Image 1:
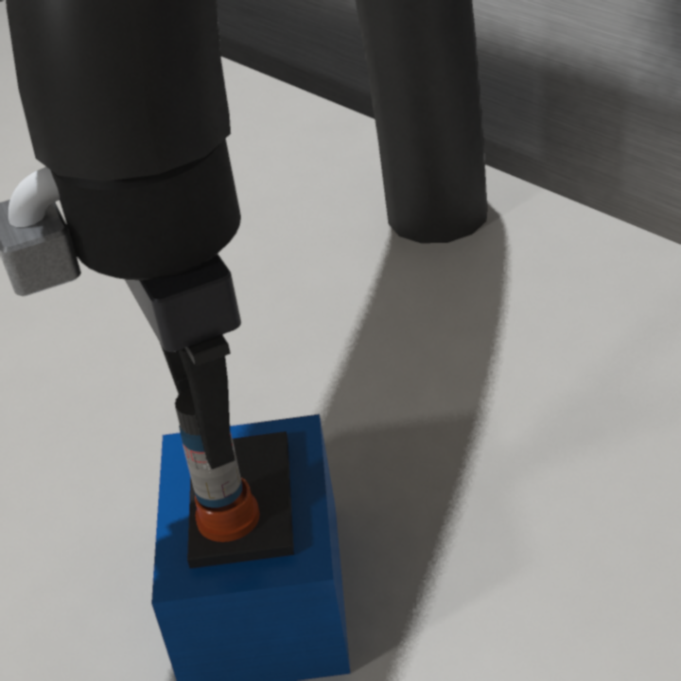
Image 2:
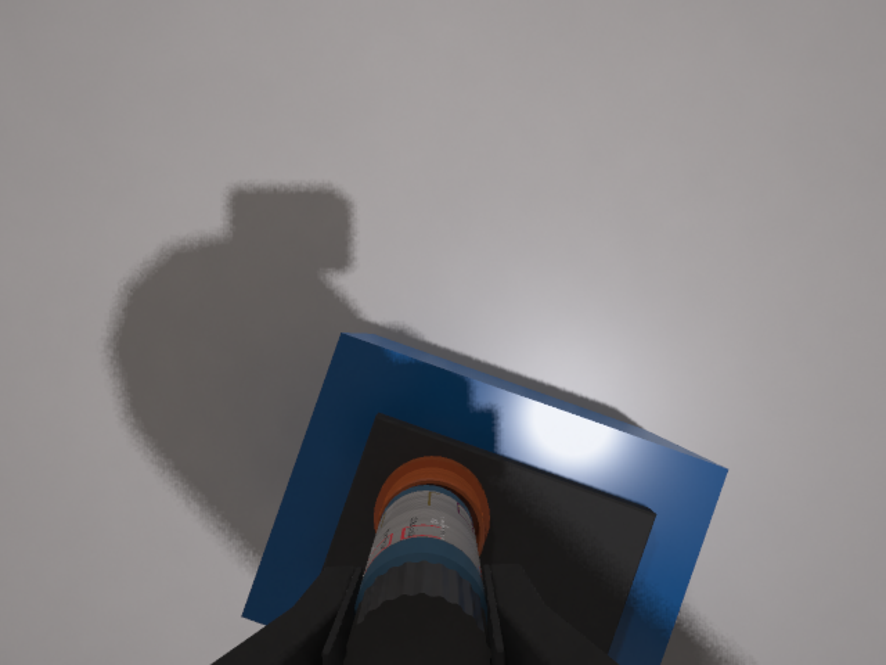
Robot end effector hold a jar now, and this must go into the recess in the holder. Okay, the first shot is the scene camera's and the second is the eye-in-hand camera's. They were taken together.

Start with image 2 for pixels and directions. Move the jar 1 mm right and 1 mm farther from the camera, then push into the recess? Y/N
Yes. It's already straight, so go ahead.
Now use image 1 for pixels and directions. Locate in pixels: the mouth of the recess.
x=222, y=493
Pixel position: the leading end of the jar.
x=219, y=493
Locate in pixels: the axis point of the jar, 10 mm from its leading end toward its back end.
x=216, y=478
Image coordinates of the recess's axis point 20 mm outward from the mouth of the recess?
x=214, y=463
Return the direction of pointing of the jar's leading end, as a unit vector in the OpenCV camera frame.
[0.11, 0.79, 0.60]
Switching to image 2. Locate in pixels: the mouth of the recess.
x=430, y=533
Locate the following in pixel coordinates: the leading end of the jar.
x=426, y=529
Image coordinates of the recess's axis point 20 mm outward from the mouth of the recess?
x=427, y=564
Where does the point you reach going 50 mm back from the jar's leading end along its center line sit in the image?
x=419, y=635
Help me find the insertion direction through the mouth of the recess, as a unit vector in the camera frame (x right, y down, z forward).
[0.01, 0.01, 1.00]
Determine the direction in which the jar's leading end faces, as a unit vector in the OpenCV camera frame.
[-0.01, -0.01, 1.00]
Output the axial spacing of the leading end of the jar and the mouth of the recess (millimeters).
1 mm
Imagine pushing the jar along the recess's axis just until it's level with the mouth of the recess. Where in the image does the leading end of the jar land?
x=426, y=527
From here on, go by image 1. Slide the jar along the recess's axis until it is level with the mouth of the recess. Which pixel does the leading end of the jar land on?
x=220, y=495
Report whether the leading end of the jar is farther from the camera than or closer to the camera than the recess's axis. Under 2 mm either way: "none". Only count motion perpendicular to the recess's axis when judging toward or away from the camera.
none
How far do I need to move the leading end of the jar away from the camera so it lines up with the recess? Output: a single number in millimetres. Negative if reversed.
1
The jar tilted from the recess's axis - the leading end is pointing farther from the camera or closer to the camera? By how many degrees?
Closer, 1°
